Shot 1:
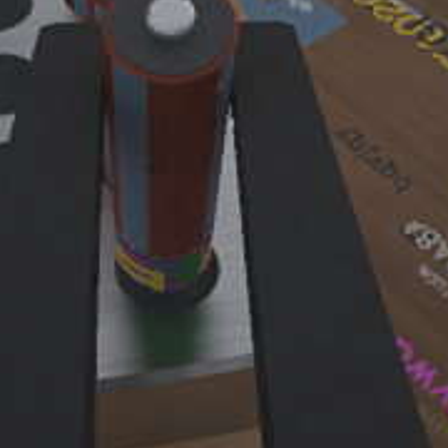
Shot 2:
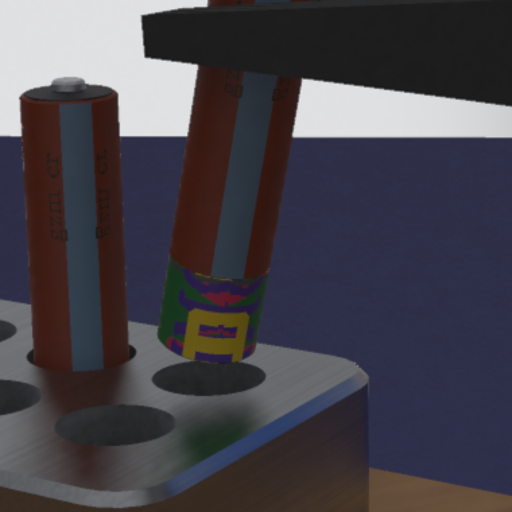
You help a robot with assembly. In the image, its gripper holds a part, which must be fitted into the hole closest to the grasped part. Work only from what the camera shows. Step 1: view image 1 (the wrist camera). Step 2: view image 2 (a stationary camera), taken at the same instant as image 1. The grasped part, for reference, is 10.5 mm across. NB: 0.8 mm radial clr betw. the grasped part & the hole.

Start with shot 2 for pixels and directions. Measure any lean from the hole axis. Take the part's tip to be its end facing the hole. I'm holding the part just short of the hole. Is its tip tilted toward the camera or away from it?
Away from the camera.

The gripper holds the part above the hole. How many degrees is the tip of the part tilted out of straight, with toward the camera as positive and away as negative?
-8°

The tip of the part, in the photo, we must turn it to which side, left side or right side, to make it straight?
right

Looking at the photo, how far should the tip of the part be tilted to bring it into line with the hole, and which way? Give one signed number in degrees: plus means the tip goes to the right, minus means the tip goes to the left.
10°
